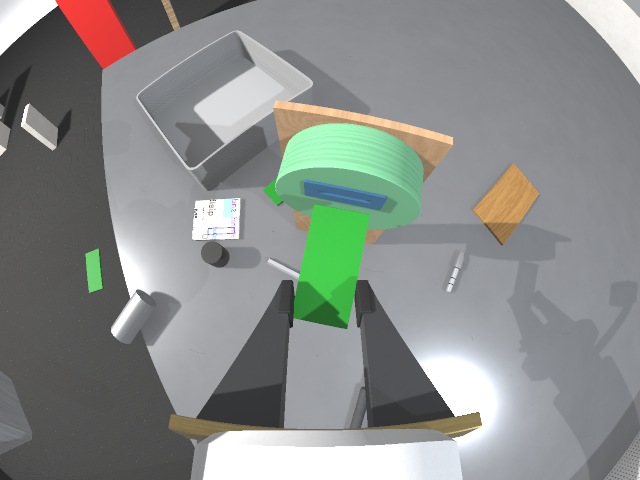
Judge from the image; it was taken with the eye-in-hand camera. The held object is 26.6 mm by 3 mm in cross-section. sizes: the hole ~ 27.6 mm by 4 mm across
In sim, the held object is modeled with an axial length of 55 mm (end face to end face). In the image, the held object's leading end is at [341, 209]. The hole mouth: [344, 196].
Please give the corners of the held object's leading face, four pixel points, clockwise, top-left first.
[314, 203], [369, 214], [368, 215], [314, 205]
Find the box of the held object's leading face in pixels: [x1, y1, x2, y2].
[314, 203, 369, 215]
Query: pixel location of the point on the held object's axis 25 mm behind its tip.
[331, 261]
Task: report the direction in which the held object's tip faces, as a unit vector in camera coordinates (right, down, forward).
[0.20, -0.97, 0.12]
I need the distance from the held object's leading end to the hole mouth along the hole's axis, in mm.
8.7
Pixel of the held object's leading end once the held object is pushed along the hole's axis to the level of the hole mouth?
[344, 193]
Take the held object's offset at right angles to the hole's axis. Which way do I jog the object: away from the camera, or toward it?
away
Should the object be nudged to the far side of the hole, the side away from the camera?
Yes
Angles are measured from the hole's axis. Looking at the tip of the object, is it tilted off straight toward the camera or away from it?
Toward
